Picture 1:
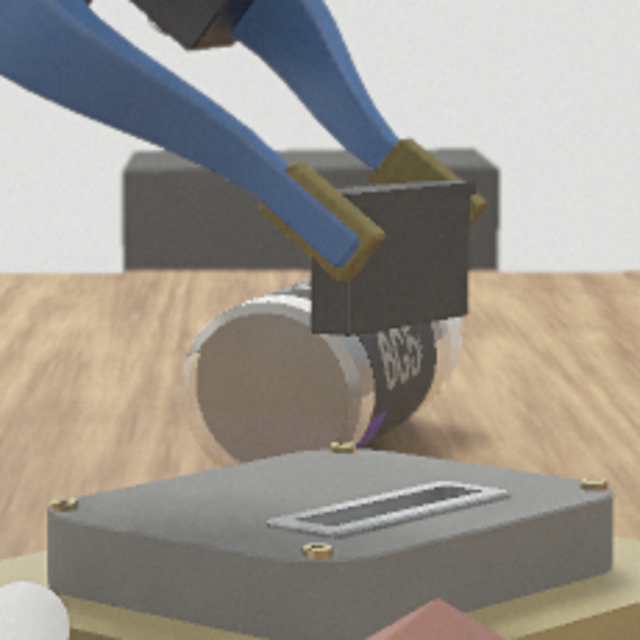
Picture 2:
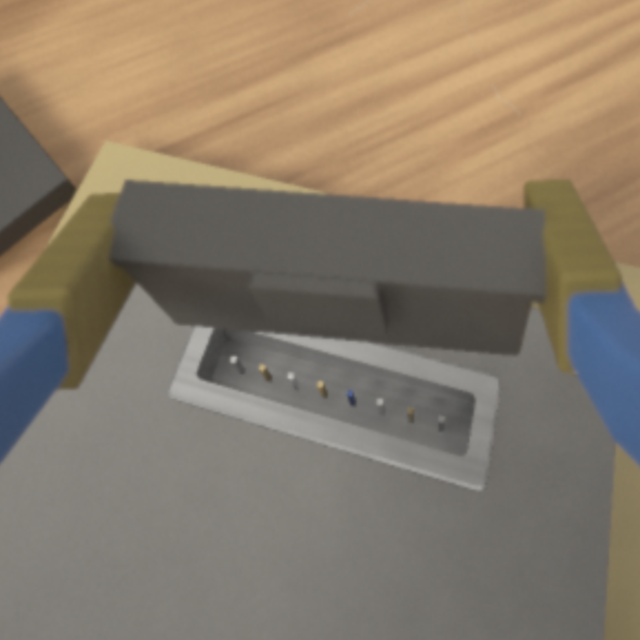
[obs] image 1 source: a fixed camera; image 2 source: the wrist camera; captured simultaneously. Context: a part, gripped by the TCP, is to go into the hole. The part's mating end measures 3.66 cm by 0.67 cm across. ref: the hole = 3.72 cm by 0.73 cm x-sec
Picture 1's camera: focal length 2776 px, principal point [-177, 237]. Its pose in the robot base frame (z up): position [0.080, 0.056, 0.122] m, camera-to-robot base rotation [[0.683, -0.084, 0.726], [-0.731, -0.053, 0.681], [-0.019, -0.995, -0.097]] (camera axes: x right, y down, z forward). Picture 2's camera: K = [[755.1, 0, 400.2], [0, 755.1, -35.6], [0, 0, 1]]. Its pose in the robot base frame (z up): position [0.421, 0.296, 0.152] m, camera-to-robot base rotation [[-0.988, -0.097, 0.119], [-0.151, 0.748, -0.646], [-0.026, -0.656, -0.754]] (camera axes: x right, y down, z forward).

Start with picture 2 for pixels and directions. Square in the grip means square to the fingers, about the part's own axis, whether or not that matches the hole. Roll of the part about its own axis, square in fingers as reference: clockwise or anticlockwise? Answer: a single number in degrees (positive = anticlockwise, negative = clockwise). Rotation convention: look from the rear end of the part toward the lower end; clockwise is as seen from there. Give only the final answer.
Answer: -7.3
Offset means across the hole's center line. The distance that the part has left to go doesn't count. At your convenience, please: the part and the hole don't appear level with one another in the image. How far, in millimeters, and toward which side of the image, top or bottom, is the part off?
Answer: Toward the top, 1.6 mm
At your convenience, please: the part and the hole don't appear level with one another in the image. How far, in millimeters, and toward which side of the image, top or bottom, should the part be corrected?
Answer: Toward the bottom, 1.6 mm
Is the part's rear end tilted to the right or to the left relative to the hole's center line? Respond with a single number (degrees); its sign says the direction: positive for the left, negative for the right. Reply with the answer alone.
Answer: 1.6
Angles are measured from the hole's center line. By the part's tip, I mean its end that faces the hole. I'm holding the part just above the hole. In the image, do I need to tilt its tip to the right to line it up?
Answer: No
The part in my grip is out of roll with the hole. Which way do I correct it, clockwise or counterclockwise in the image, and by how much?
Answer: Clockwise, by 8.7°.
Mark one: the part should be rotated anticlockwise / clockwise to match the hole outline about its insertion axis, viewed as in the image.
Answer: clockwise
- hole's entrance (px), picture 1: [391, 505]
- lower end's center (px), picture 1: [391, 324]
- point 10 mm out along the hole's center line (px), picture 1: [391, 439]
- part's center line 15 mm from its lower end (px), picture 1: [392, 222]
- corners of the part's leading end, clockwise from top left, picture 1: [308, 333], [430, 313], [470, 315], [349, 336]
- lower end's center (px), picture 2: [347, 307]
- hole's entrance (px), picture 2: [334, 386]
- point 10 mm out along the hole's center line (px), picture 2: [326, 366]
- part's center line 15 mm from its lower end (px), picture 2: [329, 255]
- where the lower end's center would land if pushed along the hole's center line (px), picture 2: [363, 372]
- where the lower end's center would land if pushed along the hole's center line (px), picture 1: [391, 510]
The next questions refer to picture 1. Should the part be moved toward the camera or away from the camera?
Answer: away from the camera
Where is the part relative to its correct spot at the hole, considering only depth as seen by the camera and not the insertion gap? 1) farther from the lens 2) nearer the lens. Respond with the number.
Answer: 2
